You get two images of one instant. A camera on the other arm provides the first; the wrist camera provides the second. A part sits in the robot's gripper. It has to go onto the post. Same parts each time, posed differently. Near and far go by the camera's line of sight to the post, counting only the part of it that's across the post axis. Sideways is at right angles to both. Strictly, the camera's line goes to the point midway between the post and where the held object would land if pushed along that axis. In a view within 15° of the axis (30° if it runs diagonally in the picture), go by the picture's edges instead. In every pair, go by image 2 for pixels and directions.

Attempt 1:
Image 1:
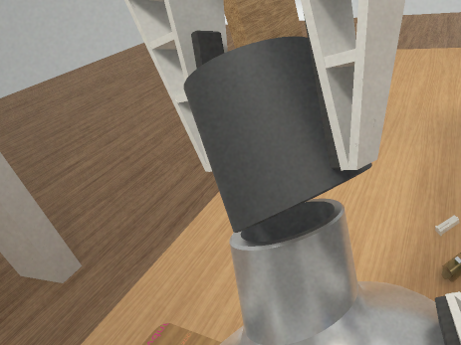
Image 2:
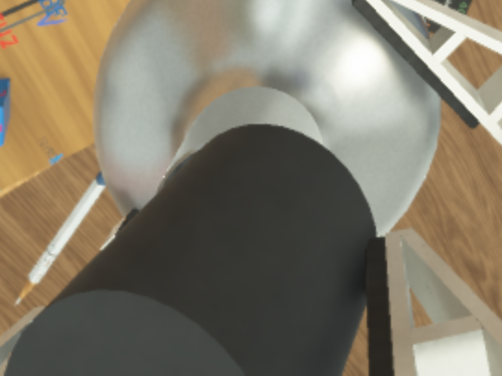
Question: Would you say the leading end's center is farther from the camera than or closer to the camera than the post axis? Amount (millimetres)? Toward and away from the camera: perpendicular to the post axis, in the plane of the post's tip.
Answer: Closer, 2.8 mm

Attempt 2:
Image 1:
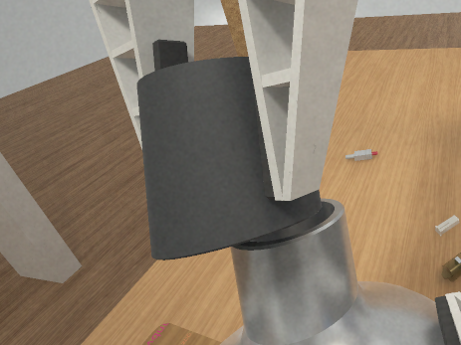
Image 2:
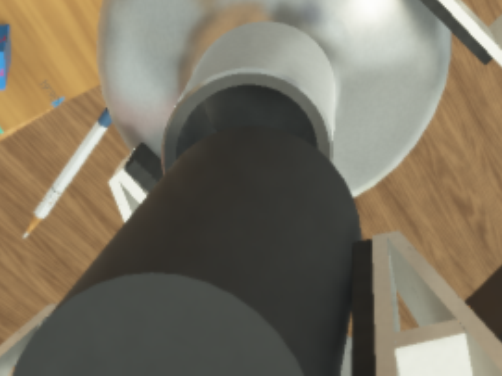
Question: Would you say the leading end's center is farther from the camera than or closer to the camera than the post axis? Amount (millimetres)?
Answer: Farther, 8.6 mm

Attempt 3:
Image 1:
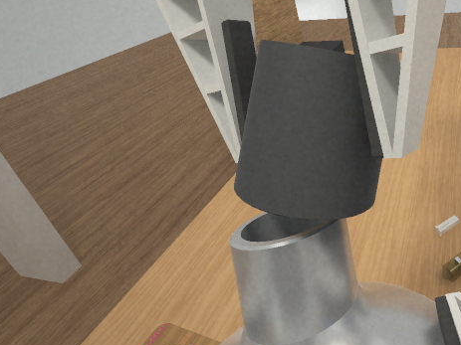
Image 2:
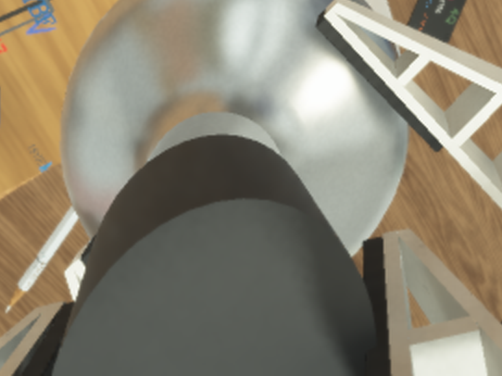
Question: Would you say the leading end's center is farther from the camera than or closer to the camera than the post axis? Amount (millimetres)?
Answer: Closer, 4.0 mm

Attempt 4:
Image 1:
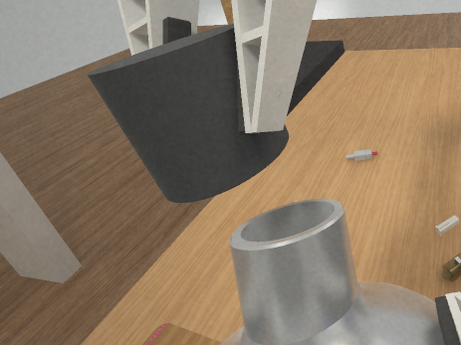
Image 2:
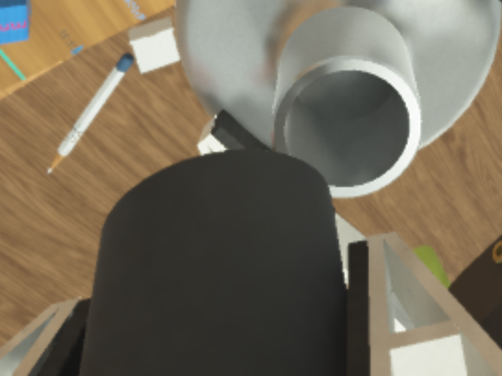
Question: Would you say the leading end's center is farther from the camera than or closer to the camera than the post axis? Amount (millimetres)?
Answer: Farther, 4.4 mm
